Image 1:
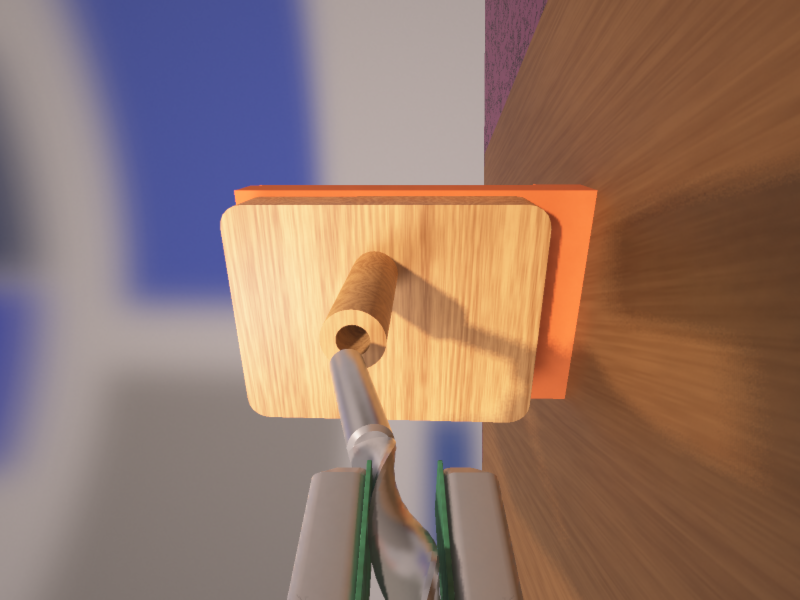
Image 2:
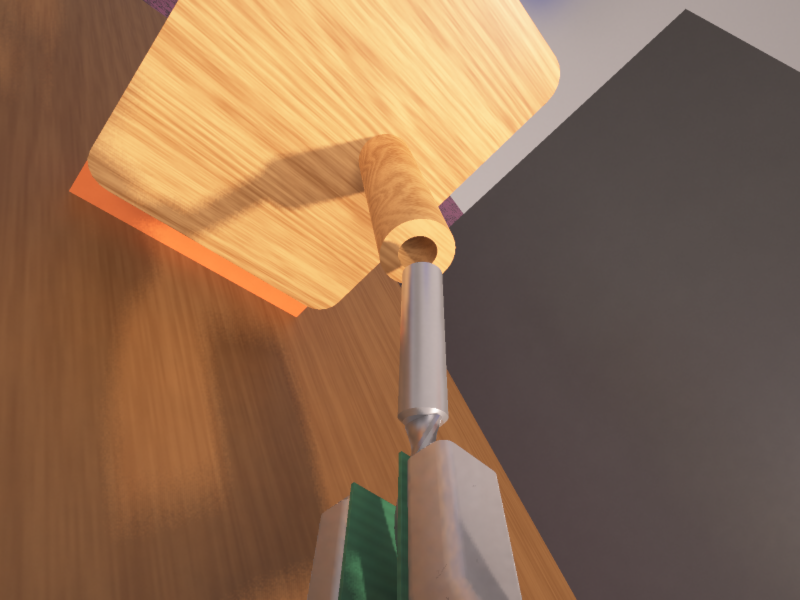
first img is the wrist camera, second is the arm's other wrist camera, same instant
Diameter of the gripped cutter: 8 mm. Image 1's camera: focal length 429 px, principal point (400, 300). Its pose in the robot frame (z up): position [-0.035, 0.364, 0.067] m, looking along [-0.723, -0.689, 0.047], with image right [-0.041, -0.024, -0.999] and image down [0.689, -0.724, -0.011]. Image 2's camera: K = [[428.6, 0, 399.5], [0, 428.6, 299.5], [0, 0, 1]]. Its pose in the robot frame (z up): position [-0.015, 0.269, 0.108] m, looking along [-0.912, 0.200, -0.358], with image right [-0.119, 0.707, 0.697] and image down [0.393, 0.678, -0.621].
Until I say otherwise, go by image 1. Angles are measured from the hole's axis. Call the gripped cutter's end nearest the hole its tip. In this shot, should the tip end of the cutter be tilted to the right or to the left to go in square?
It should be tilted to the right.

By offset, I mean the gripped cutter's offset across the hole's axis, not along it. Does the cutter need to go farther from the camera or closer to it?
Closer to the camera, by 1.4 mm.

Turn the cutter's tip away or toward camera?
toward
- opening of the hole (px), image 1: (352, 340)
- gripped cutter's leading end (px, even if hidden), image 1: (346, 363)
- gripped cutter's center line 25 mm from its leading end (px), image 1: (365, 426)
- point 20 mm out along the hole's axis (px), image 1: (338, 385)
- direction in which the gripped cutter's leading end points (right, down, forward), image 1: [-0.25, -0.31, 0.92]
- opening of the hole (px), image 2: (417, 253)
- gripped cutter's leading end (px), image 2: (422, 272)
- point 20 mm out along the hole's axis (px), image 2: (438, 312)
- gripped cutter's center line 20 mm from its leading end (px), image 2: (422, 360)
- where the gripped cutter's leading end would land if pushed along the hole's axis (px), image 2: (414, 249)
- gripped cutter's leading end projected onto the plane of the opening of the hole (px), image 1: (352, 345)
